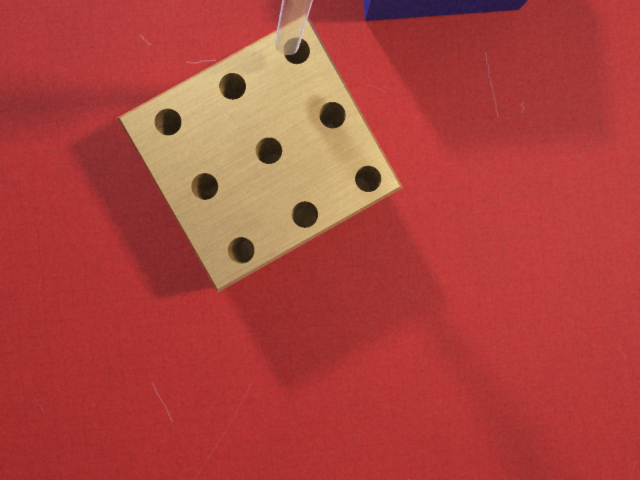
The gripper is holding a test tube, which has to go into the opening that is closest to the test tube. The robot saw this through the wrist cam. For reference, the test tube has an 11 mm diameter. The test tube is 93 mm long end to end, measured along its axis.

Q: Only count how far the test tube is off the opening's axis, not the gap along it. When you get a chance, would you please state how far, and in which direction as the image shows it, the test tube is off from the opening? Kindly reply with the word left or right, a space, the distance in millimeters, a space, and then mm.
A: left 4.3 mm
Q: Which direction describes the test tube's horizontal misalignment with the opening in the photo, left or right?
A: Left
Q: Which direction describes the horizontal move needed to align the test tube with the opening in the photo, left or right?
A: Right
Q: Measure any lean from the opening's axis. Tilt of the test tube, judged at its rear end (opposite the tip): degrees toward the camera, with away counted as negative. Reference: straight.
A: -2.3°
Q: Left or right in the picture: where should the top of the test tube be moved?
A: Left
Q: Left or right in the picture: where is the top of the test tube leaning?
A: Right
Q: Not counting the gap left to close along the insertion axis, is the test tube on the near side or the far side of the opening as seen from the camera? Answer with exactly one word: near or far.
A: near
